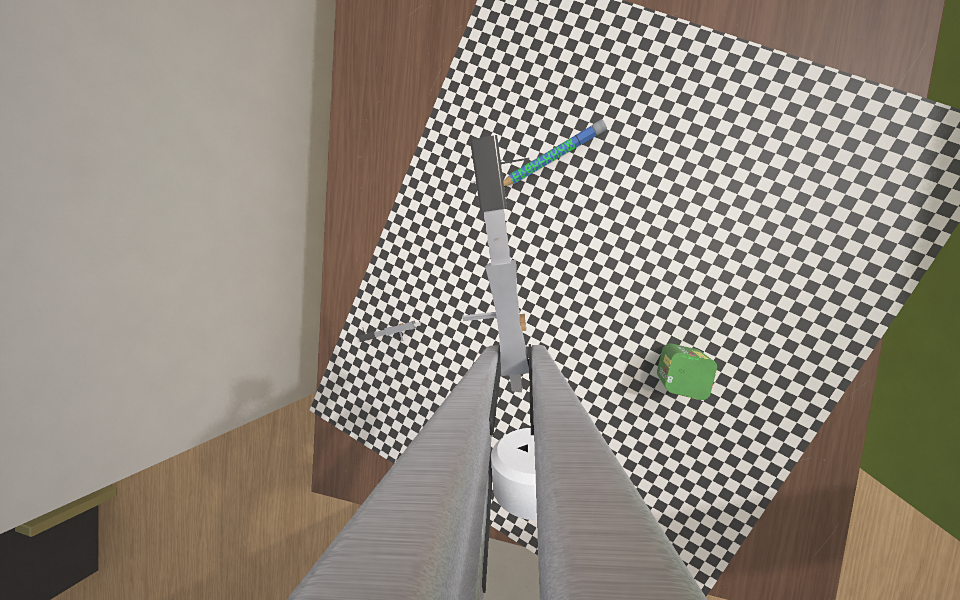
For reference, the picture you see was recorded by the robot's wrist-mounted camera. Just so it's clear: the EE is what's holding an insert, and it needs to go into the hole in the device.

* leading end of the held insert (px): (518, 390)

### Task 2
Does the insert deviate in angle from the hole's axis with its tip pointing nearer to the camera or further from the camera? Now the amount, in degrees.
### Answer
nearer, 5°

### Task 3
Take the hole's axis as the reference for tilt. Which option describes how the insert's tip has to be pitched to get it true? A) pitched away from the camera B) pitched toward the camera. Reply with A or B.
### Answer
A
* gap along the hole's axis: 27.3 mm

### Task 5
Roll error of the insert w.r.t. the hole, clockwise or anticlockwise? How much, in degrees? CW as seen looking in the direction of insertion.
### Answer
Hard to tell from this view: somewhere between 27° clockwise and 7° anticlockwise. A closer look or another angle would help.

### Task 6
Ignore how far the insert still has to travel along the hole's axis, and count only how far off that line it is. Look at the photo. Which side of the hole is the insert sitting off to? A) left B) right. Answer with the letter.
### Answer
A

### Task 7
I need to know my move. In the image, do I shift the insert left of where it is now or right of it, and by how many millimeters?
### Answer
Right of it, 0.9 mm
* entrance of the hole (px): (524, 448)
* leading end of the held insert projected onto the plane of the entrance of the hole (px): (522, 465)

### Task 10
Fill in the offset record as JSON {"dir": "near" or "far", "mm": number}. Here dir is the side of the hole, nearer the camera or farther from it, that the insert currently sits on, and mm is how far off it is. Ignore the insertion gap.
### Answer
{"dir": "near", "mm": 8.8}
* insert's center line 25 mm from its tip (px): (507, 312)

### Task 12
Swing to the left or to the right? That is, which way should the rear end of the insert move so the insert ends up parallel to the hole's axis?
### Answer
right

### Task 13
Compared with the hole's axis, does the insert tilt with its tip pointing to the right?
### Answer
yes
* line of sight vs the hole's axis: 54°
